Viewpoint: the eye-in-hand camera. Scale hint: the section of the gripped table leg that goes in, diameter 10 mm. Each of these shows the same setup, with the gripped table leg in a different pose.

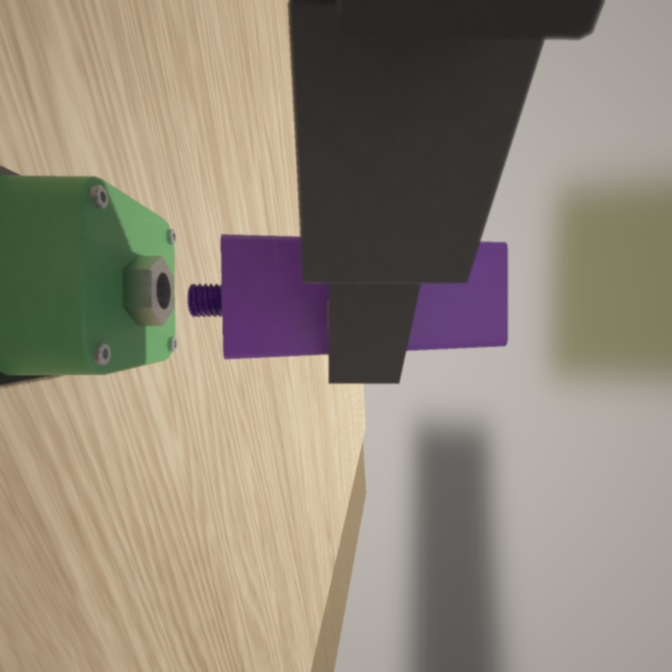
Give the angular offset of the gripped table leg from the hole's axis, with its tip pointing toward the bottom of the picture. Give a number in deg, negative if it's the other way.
+1
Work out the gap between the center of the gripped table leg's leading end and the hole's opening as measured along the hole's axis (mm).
7.4

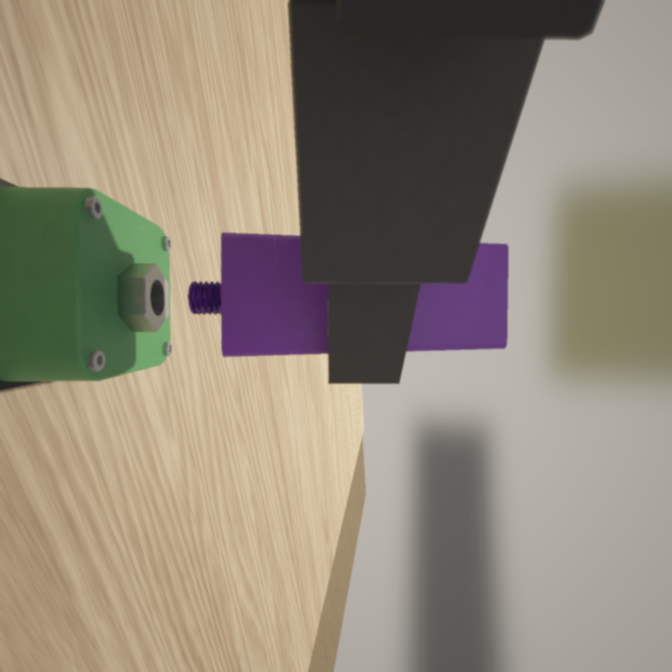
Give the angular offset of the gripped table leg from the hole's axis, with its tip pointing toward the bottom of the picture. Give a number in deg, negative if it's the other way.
0
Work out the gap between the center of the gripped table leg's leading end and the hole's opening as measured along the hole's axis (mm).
10.1

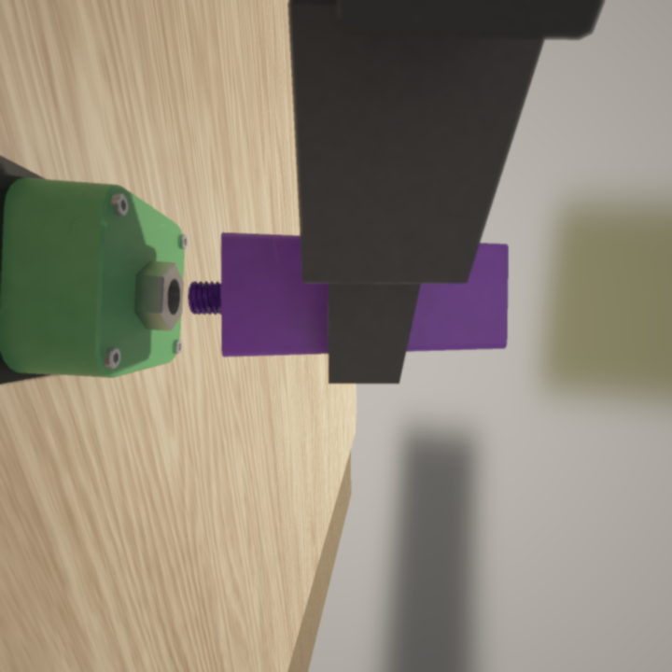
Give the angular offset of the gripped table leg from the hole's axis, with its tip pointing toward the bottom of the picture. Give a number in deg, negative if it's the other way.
+4
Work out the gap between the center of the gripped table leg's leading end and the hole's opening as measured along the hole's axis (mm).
5.4
